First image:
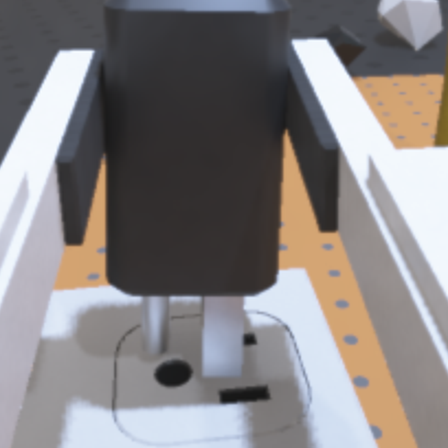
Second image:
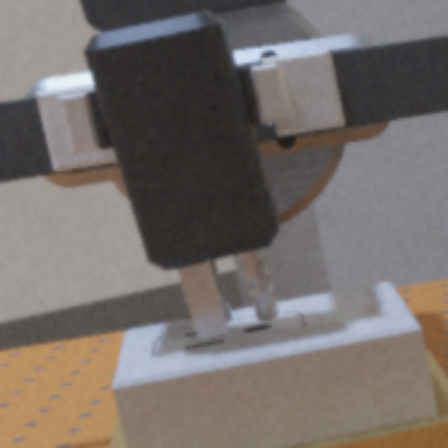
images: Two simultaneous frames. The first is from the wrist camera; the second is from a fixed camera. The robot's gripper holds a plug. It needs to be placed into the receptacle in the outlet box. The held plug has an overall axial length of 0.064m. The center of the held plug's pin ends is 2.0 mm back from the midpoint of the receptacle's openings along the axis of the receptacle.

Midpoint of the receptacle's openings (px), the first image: [208, 369]
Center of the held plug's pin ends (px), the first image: [189, 347]
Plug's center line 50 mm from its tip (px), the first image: [195, 65]
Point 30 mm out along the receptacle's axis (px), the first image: [200, 204]
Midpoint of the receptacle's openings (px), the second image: [229, 333]
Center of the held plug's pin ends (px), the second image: [241, 324]
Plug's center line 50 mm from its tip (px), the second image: [172, 90]
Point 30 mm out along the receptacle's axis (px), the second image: [198, 194]
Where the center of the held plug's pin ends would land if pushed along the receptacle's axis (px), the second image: [243, 333]
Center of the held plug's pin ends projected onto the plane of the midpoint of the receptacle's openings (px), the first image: [190, 358]
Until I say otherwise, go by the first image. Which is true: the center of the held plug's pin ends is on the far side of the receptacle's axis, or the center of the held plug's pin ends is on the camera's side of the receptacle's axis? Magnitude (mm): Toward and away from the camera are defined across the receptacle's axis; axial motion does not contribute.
Far side, 3 mm
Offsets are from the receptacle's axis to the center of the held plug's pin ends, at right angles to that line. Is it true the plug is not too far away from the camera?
No
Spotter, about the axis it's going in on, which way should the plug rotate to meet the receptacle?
Counterclockwise
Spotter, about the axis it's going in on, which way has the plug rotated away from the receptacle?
Clockwise
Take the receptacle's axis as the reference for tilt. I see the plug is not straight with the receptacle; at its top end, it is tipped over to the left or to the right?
It is tipped to the right.
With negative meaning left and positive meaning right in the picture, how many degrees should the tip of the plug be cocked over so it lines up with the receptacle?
3.9°
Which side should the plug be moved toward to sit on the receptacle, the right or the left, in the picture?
right
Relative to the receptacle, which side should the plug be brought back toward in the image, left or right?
Right
